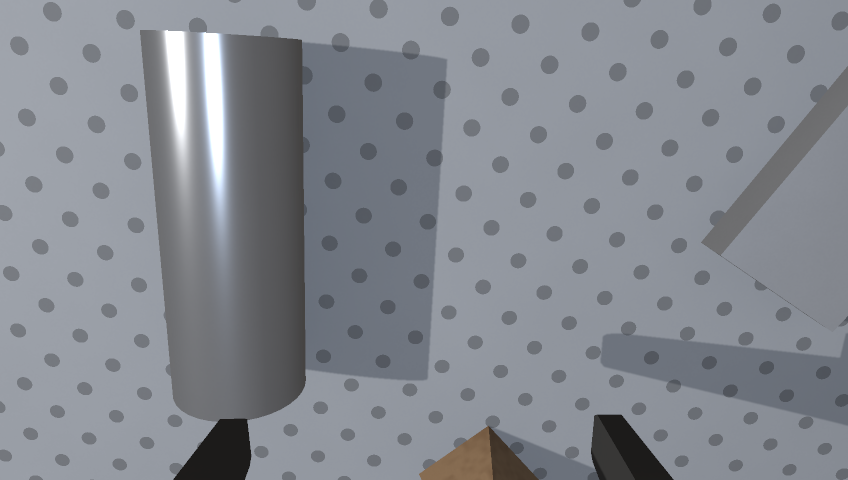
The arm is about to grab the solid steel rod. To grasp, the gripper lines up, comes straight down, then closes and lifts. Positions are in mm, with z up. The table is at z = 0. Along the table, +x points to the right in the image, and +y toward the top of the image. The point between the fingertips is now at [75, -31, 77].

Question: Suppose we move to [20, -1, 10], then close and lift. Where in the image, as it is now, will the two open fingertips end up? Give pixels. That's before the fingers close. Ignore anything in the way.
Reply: [121, 223] and [362, 221]

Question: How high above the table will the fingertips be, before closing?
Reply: 10 mm

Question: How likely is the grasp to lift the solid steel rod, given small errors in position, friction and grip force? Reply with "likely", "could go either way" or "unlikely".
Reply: likely

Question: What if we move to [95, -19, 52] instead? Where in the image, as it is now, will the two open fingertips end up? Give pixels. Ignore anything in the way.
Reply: [349, 335] and [645, 332]
